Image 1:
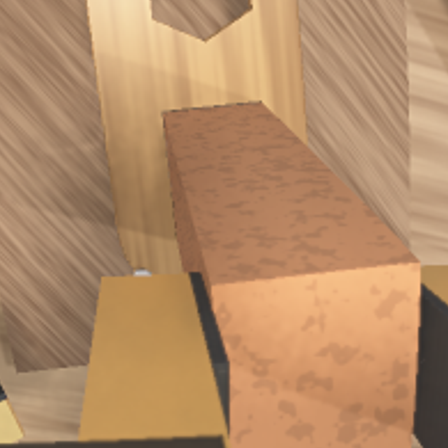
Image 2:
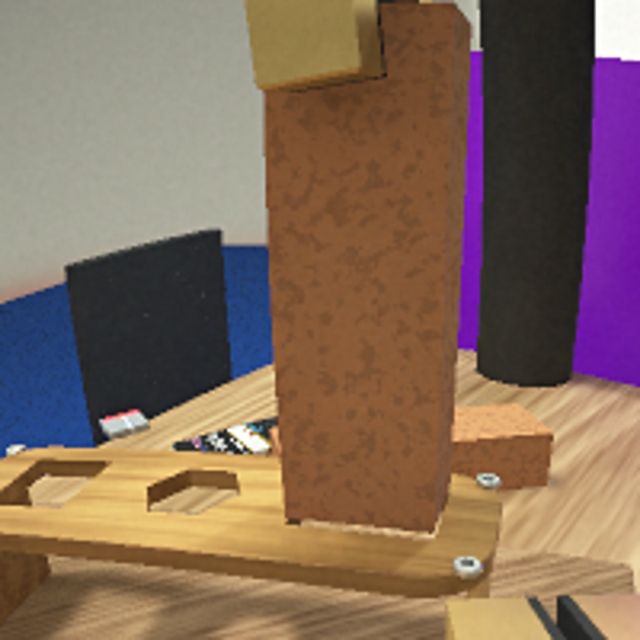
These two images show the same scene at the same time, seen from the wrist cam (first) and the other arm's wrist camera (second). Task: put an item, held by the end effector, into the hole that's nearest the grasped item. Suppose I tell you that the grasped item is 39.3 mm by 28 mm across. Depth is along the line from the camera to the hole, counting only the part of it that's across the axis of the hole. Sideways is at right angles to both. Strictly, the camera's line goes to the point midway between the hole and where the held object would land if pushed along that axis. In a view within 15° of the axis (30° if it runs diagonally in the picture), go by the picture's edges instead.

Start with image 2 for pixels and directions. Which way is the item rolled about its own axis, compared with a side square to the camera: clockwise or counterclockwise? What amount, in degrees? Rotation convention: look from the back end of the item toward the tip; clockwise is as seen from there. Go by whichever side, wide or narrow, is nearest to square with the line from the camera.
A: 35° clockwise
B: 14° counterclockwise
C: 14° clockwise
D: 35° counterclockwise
C
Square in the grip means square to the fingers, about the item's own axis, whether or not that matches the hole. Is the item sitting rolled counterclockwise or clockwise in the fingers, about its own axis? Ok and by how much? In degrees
5° counterclockwise
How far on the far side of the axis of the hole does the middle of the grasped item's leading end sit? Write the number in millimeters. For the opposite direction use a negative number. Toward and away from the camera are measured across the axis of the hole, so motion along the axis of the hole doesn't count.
0.0
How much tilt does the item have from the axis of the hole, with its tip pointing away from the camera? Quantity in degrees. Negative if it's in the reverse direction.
0
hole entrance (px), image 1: (218, 172)
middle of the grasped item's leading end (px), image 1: (219, 174)
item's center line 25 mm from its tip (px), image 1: (230, 199)
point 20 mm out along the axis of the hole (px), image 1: (227, 191)
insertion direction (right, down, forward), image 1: [-0.03, -0.44, 0.90]
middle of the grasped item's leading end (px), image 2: (370, 500)
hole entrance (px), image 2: (370, 506)
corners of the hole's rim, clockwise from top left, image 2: (317, 477), (450, 491), (433, 540), (284, 524)
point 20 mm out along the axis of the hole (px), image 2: (370, 439)
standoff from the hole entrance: 1.9 mm
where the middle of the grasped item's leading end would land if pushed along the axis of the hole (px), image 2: (370, 506)
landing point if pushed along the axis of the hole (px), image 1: (218, 173)
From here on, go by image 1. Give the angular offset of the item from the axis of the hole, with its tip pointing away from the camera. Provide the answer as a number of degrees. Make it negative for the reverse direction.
0
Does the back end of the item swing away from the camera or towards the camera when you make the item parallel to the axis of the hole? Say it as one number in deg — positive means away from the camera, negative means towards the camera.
0
